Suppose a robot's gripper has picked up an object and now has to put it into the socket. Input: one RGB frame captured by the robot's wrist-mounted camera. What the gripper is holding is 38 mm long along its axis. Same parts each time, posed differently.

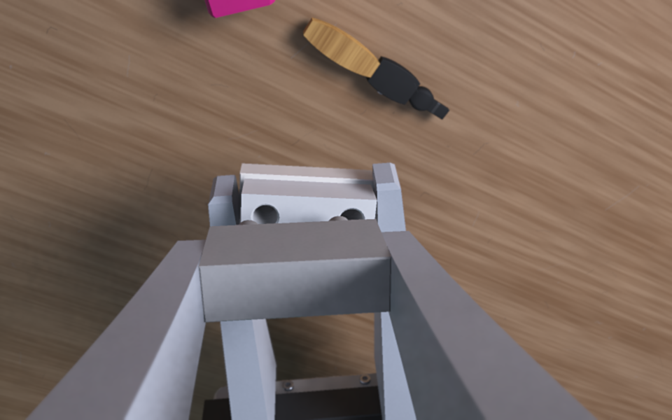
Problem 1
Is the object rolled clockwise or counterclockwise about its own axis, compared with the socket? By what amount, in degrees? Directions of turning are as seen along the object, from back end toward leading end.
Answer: 5.3 deg counterclockwise
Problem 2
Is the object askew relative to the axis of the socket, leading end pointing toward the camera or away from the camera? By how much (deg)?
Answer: 1.3 deg away
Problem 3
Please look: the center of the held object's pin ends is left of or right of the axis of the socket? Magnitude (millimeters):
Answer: 5 mm left
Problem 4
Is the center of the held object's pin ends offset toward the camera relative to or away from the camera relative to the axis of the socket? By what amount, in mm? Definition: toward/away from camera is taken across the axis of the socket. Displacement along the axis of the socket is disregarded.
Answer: 0 mm
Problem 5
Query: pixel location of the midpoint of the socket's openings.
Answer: [308, 219]

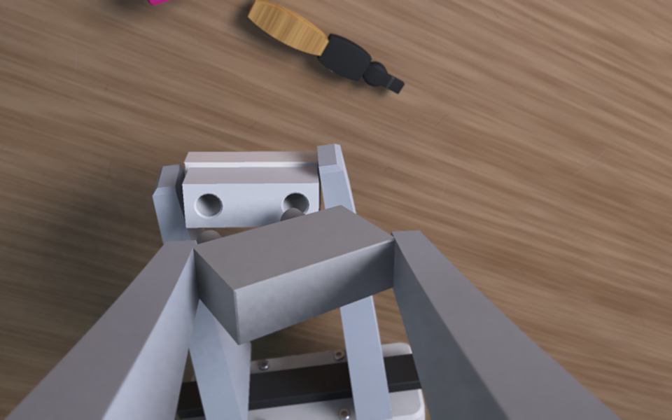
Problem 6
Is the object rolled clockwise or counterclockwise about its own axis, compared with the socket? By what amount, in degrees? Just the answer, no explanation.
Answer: 1.9 deg counterclockwise
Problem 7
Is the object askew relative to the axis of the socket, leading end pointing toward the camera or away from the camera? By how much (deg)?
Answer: 5.0 deg away
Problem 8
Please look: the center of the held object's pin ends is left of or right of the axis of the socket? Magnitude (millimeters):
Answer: 0 mm
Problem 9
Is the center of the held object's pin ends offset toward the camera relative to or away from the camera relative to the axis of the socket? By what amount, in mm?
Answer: 2 mm away
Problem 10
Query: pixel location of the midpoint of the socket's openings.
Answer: [252, 205]

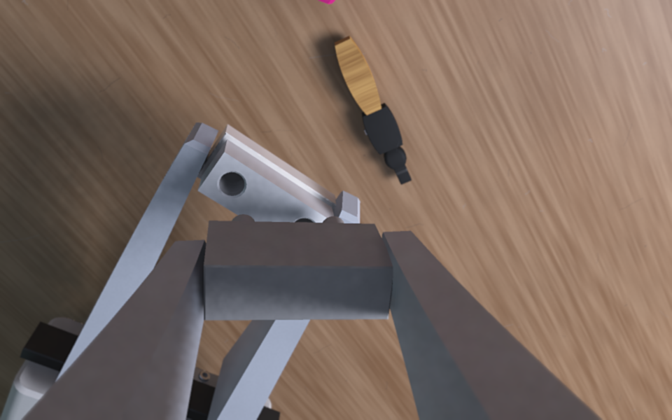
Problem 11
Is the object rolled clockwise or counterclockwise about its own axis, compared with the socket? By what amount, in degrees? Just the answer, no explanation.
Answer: 31.8 deg counterclockwise
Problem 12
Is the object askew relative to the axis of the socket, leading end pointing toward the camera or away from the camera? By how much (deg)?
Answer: 1.5 deg toward
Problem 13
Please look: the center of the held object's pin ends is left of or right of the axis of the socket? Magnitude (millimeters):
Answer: 5 mm right
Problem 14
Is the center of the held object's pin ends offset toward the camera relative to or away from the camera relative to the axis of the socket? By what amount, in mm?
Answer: 3 mm away
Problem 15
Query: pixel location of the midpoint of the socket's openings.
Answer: [268, 207]

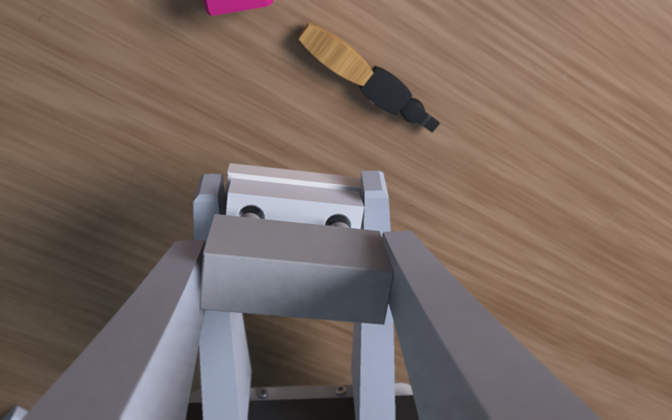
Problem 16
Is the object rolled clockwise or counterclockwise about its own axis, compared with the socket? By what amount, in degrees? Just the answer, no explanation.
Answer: 0.0 deg
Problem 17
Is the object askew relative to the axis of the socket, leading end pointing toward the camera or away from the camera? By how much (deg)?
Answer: 0.0 deg
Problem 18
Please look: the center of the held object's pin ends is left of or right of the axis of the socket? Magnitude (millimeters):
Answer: 0 mm
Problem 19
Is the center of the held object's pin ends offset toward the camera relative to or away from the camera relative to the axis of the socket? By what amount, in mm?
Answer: 0 mm
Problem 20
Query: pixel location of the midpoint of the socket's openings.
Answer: [294, 222]

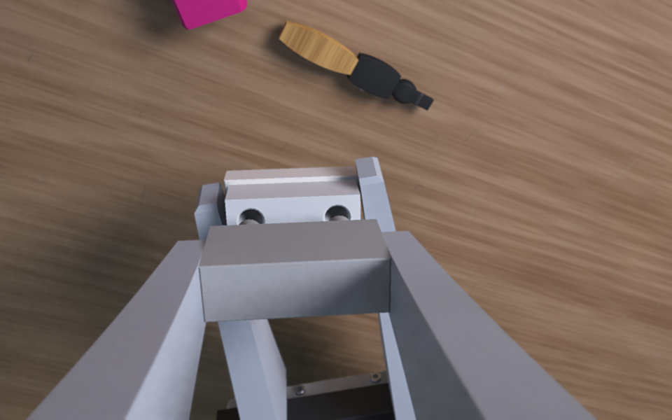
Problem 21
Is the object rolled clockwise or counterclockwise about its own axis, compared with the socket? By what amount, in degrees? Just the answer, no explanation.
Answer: 0.0 deg
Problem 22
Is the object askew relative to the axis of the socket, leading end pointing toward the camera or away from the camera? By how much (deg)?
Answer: 0.0 deg
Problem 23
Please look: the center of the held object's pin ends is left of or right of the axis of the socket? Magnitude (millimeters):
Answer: 0 mm
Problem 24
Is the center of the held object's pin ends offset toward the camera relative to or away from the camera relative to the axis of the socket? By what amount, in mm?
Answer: 0 mm
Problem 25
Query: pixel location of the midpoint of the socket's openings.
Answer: [294, 219]

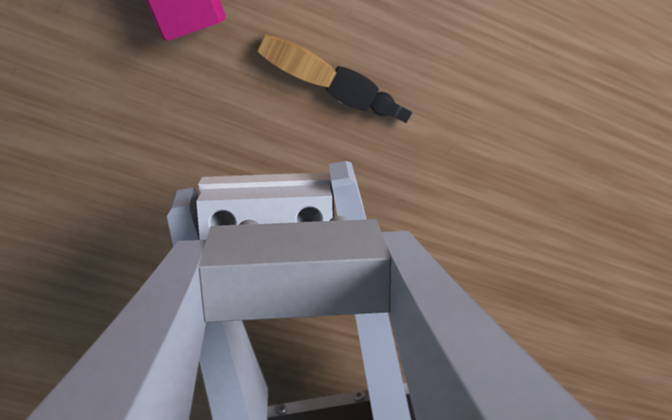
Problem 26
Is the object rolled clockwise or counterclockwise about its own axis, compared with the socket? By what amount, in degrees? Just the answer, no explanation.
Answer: 0.0 deg
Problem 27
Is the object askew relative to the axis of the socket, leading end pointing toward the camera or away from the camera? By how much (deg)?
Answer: 4.1 deg toward
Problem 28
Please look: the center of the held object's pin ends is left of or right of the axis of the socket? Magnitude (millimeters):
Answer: 8 mm right
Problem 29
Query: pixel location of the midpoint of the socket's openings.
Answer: [265, 221]

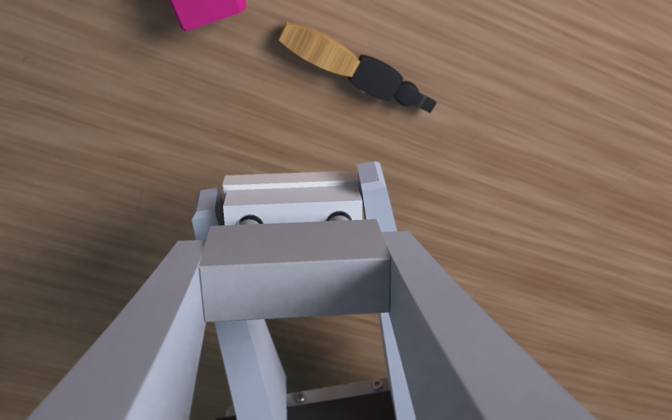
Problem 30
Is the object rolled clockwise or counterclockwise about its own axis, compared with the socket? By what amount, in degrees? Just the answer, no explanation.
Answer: 0.0 deg
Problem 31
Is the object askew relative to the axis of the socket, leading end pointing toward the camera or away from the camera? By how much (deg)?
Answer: 0.0 deg
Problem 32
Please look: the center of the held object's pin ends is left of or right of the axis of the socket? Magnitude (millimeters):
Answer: 0 mm
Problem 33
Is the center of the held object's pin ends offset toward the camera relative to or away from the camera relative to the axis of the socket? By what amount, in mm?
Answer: 0 mm
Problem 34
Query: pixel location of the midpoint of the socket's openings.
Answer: [294, 226]
